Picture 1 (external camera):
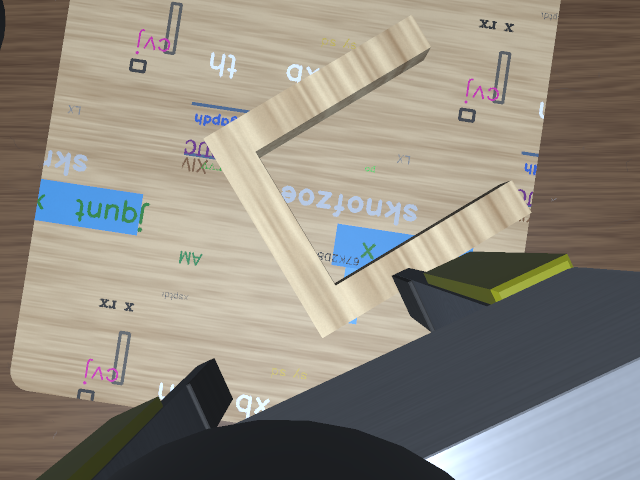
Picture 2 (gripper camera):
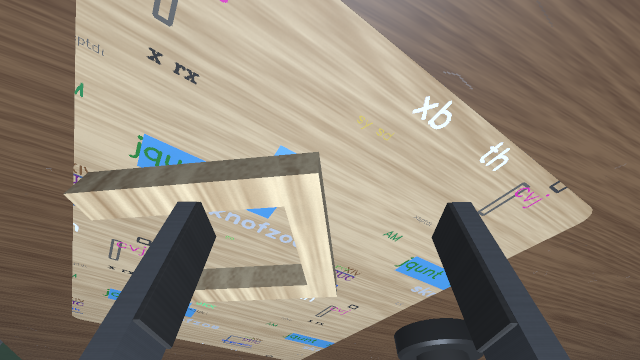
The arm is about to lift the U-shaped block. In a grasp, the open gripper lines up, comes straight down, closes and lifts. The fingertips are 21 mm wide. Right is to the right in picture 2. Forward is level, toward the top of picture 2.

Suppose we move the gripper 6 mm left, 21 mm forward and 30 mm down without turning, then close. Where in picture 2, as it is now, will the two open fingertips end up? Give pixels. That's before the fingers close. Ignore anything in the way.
[205, 134] and [413, 134]

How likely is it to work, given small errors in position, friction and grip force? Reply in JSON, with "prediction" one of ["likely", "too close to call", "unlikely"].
{"prediction": "unlikely"}
